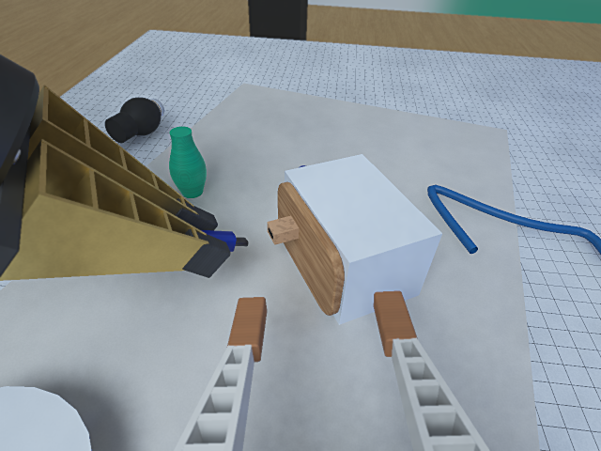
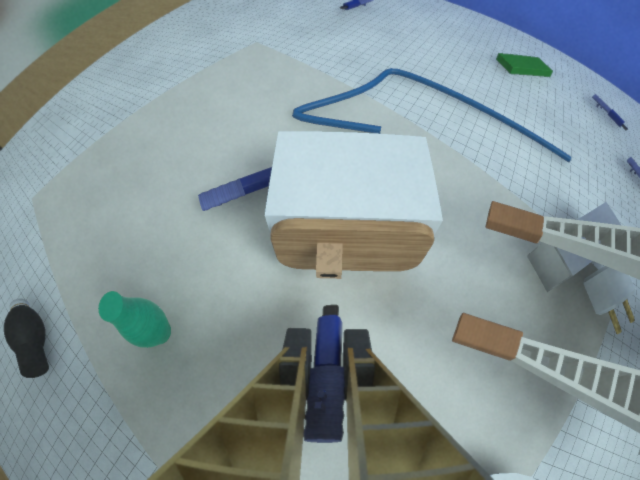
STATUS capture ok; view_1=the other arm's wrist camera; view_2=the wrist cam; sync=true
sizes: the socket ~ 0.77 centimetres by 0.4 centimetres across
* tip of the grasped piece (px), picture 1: (246, 241)
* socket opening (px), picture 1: (270, 233)
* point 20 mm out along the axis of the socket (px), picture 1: (233, 243)
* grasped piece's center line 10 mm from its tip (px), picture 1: (227, 241)
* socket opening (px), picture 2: (328, 275)
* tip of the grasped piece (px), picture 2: (330, 306)
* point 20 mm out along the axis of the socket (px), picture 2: (327, 321)
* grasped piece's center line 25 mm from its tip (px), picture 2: (327, 360)
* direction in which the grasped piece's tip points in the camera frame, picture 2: [0.07, -0.66, 0.74]
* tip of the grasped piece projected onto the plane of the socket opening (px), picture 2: (331, 275)
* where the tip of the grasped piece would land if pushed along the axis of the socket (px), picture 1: (271, 234)
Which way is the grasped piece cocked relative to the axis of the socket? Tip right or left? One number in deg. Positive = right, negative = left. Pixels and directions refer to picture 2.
1
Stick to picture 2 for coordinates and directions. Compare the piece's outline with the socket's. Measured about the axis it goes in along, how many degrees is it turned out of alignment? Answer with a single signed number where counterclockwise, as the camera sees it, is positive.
+16 degrees
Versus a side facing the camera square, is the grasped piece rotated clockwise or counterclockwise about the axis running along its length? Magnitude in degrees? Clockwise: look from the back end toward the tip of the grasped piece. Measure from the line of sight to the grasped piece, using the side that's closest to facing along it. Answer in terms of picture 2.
Hard to tell from this view: somewhere between 0° and 29° counterclockwise. I'd look again from closer, or from another side.
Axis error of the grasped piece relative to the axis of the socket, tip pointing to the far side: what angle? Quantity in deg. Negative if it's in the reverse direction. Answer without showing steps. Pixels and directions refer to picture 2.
21
